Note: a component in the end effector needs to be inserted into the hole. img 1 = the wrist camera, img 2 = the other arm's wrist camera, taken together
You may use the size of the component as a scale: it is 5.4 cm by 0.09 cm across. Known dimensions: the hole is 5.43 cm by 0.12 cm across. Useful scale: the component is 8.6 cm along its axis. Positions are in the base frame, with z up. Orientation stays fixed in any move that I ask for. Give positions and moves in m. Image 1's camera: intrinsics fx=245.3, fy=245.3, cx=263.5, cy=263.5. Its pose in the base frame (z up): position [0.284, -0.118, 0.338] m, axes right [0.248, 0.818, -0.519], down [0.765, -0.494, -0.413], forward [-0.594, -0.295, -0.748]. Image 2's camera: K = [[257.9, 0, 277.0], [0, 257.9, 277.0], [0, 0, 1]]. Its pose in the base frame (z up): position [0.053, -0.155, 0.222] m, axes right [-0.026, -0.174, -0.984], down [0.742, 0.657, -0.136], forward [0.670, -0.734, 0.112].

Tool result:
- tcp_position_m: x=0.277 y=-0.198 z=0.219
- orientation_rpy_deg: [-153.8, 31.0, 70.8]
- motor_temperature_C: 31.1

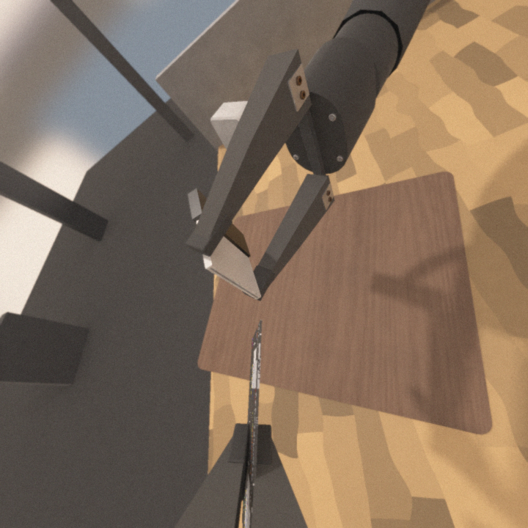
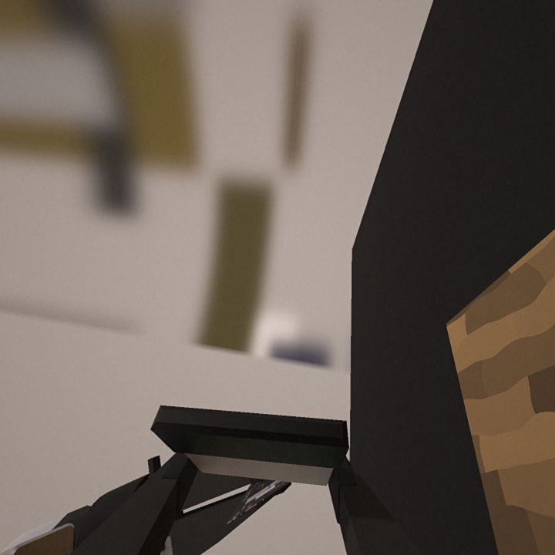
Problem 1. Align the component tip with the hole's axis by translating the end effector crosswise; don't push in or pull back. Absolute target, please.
x=0.277 y=-0.200 z=0.222

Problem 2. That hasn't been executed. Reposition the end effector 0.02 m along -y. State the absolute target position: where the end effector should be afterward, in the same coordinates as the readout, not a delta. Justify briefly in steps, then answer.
Now at x=0.277 y=-0.198 z=0.219
Move by x=0.000 y=-0.020 z=0.000
x: 0.277 + 0.000 = 0.277
y: -0.198 - 0.020 = -0.218
z: 0.219 + 0.000 = 0.219
=> x=0.277 y=-0.218 z=0.219
